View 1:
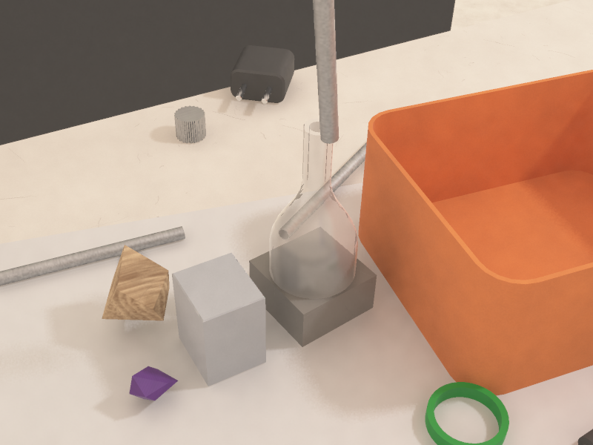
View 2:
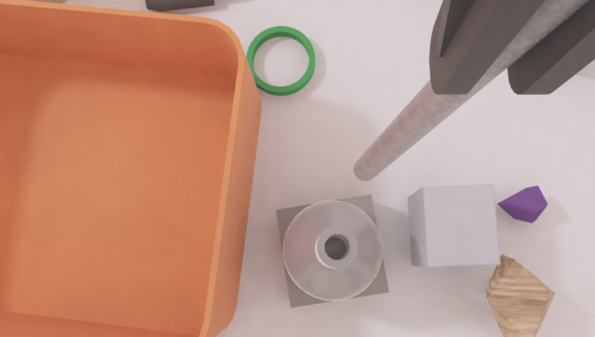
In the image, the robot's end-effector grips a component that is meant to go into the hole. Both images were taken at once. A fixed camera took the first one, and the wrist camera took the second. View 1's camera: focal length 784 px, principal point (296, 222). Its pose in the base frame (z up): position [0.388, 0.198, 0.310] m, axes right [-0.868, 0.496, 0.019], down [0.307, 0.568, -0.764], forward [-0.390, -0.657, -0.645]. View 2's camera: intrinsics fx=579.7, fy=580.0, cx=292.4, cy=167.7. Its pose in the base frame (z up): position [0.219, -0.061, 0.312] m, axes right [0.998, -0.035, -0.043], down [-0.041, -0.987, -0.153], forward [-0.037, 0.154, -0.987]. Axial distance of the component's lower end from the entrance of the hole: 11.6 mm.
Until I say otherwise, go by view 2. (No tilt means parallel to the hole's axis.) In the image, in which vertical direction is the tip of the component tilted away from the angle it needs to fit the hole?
Down

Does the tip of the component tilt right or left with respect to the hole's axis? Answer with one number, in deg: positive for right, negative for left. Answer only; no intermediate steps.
-6.6

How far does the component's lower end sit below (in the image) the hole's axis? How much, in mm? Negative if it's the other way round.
-24.7

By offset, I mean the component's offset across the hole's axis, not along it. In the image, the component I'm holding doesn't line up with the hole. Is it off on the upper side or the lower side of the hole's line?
upper

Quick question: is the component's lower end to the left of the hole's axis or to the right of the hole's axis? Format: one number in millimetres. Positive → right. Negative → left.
8.9

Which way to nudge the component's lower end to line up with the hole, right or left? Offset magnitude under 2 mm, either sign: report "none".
left
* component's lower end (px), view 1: (329, 137)
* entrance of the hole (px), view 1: (318, 126)
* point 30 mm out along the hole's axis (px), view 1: (321, 68)
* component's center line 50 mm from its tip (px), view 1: (325, 34)
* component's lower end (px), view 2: (365, 169)
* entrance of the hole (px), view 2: (337, 247)
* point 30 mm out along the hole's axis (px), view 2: (340, 245)
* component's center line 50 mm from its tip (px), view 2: (405, 130)
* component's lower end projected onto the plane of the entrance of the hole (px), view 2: (362, 174)
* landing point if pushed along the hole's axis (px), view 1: (328, 160)

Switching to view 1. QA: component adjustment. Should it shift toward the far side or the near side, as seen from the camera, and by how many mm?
Far side, 25.8 mm

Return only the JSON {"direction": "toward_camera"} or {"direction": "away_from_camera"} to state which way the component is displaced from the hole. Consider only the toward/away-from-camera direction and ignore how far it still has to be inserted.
{"direction": "toward_camera"}
